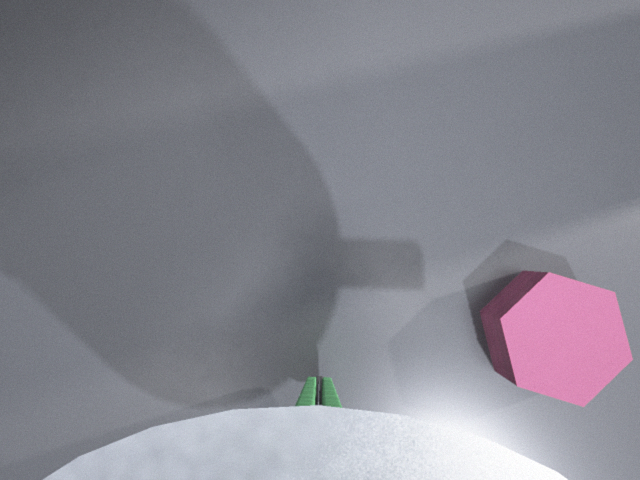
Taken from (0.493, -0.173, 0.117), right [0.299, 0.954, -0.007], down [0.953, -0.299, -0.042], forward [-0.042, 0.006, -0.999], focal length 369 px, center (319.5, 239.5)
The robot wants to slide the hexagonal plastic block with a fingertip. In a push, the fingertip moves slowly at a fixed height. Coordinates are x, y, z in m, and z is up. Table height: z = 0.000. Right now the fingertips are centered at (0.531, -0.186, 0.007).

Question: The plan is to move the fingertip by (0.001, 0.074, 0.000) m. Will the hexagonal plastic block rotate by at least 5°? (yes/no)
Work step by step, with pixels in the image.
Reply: The push goes from (318, 390) to (560, 318).
In the image, it goes mostly right.
The center of mass is at (551, 333).
The push's line passes above the center of mass.
Pushing right, above the center of mass, turns it clockwise.
Answer: yes

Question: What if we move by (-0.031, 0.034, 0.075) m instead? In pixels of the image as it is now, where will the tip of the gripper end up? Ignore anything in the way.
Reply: (556, 251)
